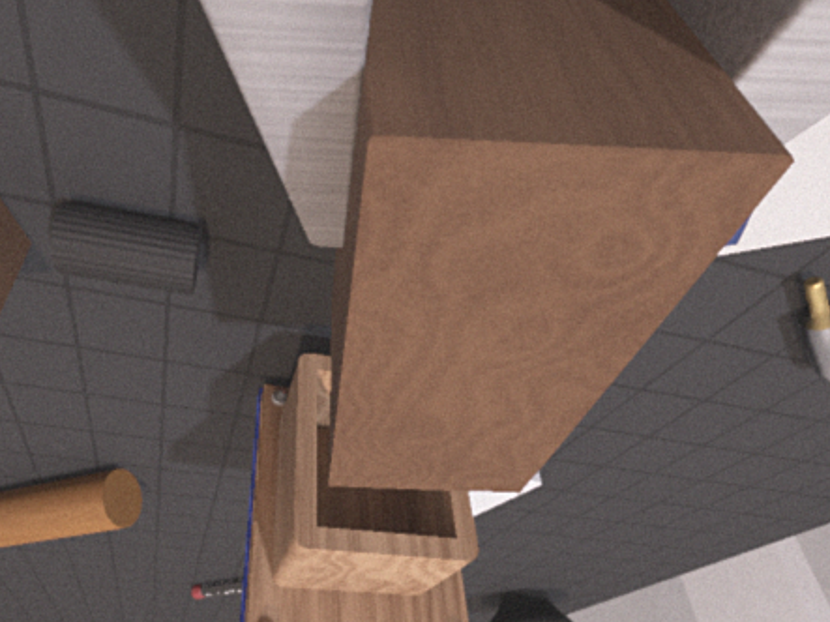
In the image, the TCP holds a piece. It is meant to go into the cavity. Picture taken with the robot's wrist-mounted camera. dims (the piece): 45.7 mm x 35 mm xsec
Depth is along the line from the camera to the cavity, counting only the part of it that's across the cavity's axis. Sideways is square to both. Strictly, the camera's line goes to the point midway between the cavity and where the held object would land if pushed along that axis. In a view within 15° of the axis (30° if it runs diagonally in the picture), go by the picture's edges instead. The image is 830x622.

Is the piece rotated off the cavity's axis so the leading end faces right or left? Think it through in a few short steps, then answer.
Leading end at (415, 388)
50 mm back along its center line: (485, 163)
If it were straight, that would be at (555, 172)
The difference has a component of 61.7 px left
At about 7.74 px/mm, that's 61.7 / 7.74 = 8.0 mm
Its rear end leans asin(8.0 / 50) = 9° that way, so its leading end points right
Answer: Right
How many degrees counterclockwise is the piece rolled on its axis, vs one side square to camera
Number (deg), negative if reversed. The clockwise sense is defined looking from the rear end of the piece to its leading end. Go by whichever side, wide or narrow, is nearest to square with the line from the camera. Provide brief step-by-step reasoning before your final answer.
Across its leading end, its midline runs from (330, 384) to (499, 391)
Square to the camera, that would run from (334, 364) to (499, 413)
So it's rolled about 18° counterclockwise
Answer: +18
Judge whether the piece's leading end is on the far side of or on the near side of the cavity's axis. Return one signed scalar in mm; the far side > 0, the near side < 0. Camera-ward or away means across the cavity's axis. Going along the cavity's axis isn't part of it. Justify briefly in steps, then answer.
Leading end at (415, 388), cavity at (382, 448)
Gap along the axis ≈ 34.7 mm
Pushed straight in, it lands at (365, 463)
Its miss has a component of 22.1 px to the near side
Scale that way ≈ 3.19 px/mm
Offset = 22.1 / 3.19 = 6.9 mm
Answer: -6.9
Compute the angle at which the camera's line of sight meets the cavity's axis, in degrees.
35°
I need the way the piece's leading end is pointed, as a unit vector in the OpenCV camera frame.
[-0.03, 0.56, 0.83]
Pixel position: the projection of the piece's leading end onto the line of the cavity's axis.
(434, 371)
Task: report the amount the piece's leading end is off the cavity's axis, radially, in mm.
7.1 mm
